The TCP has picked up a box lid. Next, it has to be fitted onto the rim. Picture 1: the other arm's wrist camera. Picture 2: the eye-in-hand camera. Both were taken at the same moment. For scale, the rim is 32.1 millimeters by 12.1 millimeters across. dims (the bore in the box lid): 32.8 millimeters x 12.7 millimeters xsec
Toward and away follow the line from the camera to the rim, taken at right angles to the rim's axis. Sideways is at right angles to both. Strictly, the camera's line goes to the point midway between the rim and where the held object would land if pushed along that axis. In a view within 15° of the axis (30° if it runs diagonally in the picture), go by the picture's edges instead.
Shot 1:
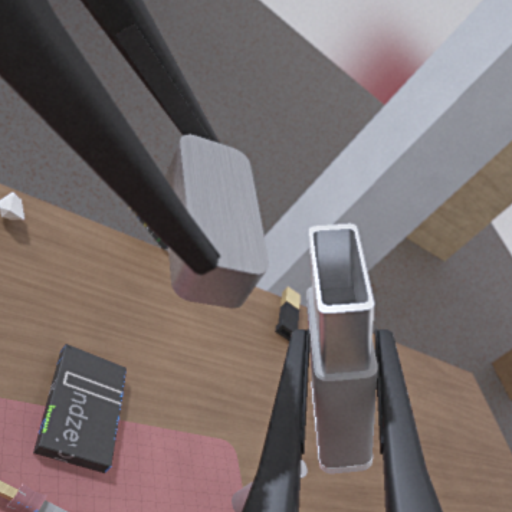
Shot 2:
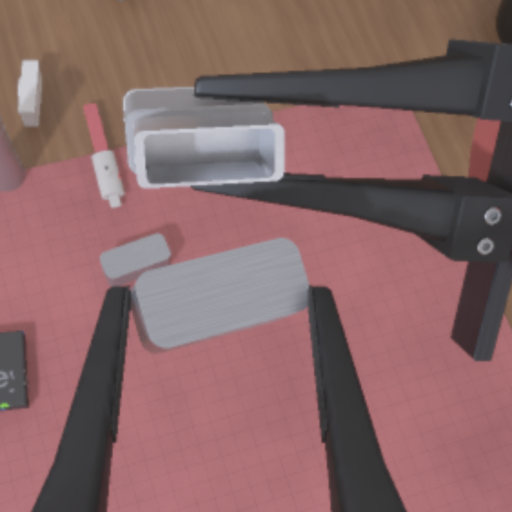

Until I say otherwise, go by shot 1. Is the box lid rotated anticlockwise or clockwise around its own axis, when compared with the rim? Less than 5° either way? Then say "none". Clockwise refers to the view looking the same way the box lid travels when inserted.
anticlockwise
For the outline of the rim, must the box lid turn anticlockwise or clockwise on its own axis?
clockwise
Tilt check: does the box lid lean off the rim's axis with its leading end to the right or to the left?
left
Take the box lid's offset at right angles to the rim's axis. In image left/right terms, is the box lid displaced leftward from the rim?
Yes
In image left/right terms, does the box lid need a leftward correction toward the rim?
No
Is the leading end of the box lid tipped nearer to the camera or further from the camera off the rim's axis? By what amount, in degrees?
11.1° further
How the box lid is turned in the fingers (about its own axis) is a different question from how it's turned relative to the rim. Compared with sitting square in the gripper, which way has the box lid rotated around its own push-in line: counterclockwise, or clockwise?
It has rotated counterclockwise, by 16.9 degrees.
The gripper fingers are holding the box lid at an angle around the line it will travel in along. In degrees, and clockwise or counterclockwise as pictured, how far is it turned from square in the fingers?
16.9 degrees, counterclockwise
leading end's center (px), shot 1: [202, 239]
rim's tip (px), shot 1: [339, 264]
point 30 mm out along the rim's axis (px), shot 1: [337, 142]
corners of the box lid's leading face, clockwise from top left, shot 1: [161, 172], [227, 190], [246, 311], [171, 299]
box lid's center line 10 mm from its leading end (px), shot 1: [219, 208]
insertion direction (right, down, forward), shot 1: [0.00, 0.68, 0.73]
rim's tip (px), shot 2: [210, 156]
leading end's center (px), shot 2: [212, 301]
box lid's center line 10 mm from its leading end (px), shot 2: [223, 293]
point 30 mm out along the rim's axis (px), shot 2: [229, 188]
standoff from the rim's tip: 8 mm
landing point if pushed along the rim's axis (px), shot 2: [208, 287]
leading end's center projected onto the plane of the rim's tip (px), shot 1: [209, 269]
